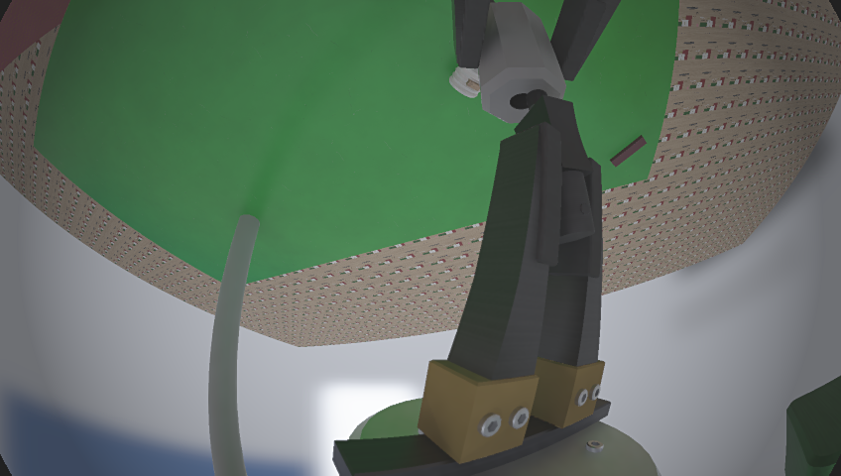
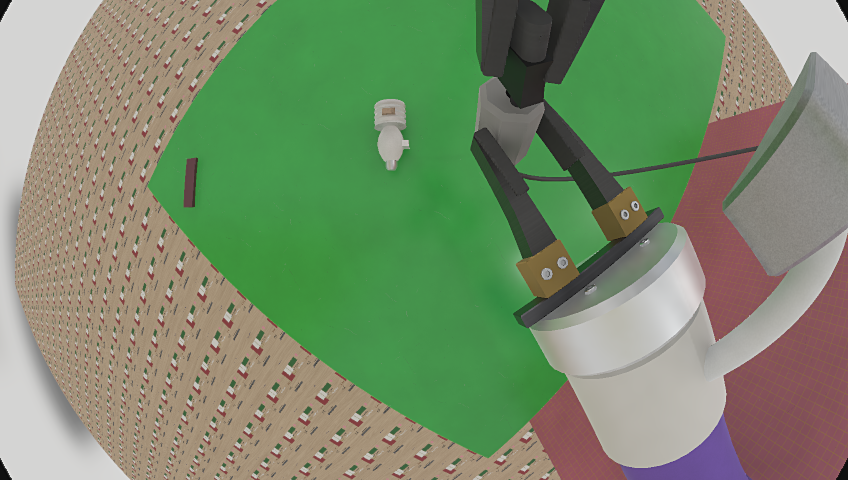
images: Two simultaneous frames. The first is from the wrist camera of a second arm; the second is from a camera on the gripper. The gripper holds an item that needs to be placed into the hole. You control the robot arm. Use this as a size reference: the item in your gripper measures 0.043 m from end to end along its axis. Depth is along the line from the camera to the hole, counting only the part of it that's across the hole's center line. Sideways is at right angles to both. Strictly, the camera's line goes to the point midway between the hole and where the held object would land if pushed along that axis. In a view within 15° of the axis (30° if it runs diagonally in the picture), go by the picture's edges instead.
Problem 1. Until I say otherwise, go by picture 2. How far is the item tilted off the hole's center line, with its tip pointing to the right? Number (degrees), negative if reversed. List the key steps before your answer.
Tip at (518, 101)
30 mm back along its center line: (526, 42)
If it were straight, that would be at (533, 42)
The difference has a component of 7.0 px to the left
At about 3.2 px/mm, that's 7.0 / 3.2 = 2.2 mm
Its back end leans asin(2.2 / 30) = 4° that way, so its tip points to the right
Answer: 4
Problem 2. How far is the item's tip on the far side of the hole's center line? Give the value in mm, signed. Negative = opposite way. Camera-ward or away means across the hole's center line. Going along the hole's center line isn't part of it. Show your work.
Picture 2: tip at (518, 101), hole at (515, 93)
Picture 1: tip at (536, 96), hole at (522, 101)
Let g be the gap along the axis, d the offset away from picture 2's camera, and s the offset to the right in picture 2
s ≈ 1.9 mm
In picture 2 it looks -2.8 mm out along the axis: 0.71 g + 0.71 d - 0.01 s = -2.8
In picture 1 it looks 4.5 mm across the axis (right is positive): -0.96 d - 0.28 s = 4.5
Solving: g = 1.3 mm, d = -5.2 mm
Answer: -5.2
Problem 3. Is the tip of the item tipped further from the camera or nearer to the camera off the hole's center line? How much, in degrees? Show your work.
If it were straight, the item would be seen about 44° from end-on
It's seen about 42° from end-on
Its back end leans 44 - 42 = 2° nearer to the camera, so its tip points further from the camera
Answer: Further, 2°
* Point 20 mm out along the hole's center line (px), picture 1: (531, 157)
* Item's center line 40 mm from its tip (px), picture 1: (566, 228)
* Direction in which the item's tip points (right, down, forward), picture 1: [-0.05, -0.98, 0.21]
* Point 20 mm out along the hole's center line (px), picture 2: (524, 57)
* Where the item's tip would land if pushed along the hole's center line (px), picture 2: (517, 103)
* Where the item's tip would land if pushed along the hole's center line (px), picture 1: (535, 92)
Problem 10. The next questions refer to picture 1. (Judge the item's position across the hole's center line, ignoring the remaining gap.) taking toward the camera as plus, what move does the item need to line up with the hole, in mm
-3.2 mm
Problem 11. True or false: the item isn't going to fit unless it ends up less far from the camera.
False
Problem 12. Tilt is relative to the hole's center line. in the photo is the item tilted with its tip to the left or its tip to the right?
left
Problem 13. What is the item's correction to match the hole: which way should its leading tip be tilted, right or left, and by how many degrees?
Right, 3 degrees
